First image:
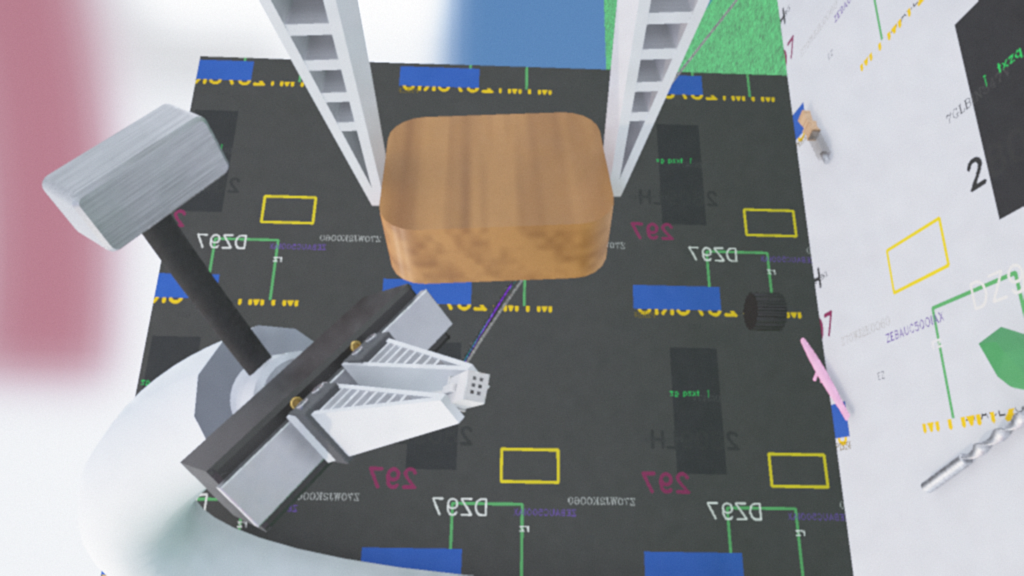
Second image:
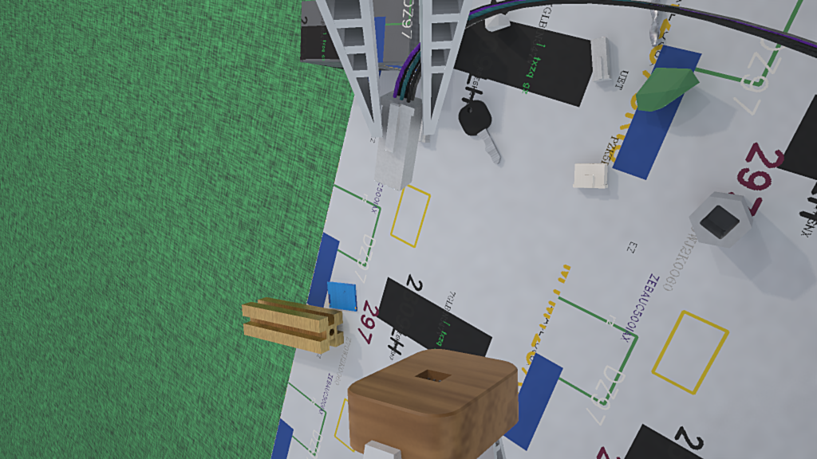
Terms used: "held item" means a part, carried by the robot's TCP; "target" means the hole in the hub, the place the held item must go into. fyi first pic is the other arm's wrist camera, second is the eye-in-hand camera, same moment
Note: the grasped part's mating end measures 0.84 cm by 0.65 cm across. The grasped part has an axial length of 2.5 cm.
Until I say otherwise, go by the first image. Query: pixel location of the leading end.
(476, 386)
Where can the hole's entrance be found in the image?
(497, 225)
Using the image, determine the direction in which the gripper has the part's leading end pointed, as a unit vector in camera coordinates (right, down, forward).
[0.31, -0.23, -0.92]
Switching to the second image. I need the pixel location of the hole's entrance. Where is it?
(433, 375)
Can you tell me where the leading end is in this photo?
(392, 182)
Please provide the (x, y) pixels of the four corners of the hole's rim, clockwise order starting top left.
(414, 376), (427, 369), (452, 374), (439, 382)
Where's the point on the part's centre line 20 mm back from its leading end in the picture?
(402, 115)
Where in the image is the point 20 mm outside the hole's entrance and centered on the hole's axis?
(430, 308)
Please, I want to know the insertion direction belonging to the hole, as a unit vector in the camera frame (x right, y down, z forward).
[0.04, 1.00, 0.08]
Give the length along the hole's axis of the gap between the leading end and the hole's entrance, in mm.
57.1 mm
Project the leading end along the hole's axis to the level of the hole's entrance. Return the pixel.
(400, 380)
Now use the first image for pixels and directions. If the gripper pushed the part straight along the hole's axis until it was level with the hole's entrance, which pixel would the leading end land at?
(462, 245)
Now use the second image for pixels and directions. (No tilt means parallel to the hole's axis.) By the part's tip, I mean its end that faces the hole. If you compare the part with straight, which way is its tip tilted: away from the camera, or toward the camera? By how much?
Away from the camera, 31 degrees
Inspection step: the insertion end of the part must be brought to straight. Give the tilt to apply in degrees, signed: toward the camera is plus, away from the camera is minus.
31°
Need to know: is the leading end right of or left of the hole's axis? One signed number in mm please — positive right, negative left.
-9.5
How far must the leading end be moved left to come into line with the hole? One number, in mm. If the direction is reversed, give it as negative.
-9.5
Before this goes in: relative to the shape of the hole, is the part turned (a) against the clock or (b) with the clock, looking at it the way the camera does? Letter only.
a
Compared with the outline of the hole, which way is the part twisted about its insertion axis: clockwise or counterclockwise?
It's twisted counterclockwise.
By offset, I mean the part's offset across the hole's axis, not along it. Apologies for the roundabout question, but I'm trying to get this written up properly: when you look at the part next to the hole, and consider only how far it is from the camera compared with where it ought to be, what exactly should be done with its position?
Move it farther from the camera
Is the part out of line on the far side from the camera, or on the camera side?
On the camera side, 2.6 mm.
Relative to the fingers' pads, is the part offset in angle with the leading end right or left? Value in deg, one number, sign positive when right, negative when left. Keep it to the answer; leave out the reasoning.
-10
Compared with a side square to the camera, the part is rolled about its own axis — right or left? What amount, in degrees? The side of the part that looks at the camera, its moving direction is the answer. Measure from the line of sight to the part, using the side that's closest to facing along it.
Left, 27°
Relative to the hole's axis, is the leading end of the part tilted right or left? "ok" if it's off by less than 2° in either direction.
Left
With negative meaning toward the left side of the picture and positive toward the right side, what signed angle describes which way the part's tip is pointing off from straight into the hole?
-10°
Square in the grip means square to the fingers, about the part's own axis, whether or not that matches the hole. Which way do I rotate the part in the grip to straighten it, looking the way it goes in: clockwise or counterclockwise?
counterclockwise
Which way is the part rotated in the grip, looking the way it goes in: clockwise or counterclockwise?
clockwise
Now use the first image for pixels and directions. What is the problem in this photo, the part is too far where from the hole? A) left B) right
A
